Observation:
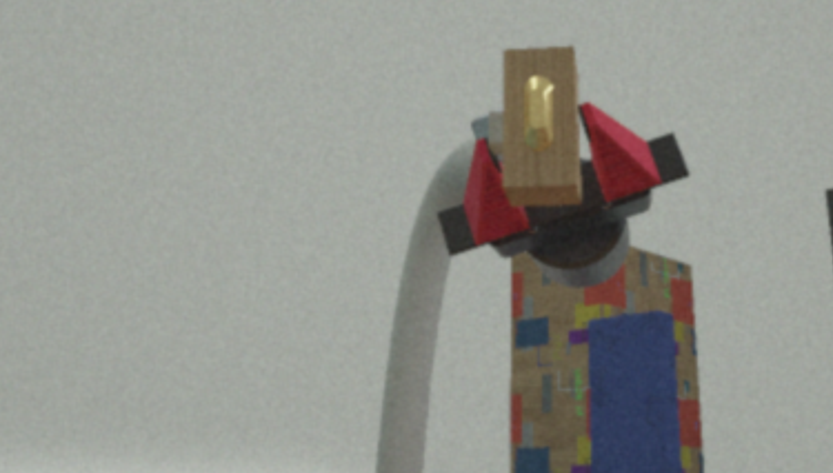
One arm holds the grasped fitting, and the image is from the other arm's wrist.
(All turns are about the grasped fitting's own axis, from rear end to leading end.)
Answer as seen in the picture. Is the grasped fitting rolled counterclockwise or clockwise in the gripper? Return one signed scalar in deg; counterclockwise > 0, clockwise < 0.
-17
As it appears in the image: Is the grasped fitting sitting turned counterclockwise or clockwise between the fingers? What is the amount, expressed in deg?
clockwise, 17°
